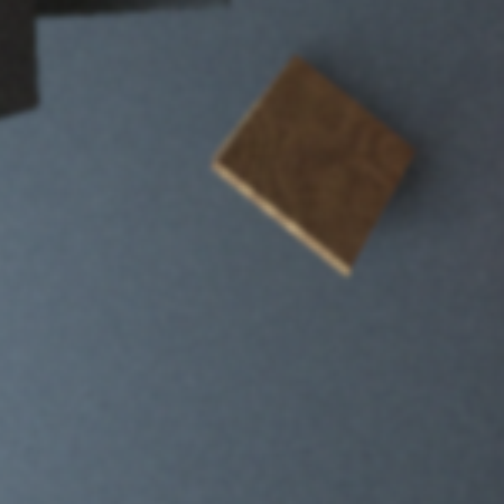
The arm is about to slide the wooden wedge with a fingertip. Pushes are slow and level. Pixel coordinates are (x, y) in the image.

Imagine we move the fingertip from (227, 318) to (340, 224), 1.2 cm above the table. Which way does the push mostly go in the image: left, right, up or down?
right

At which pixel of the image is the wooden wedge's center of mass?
(305, 171)

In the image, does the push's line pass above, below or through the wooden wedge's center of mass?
Below it

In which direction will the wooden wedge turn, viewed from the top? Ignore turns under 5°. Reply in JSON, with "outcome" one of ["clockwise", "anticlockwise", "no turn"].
{"outcome": "anticlockwise"}
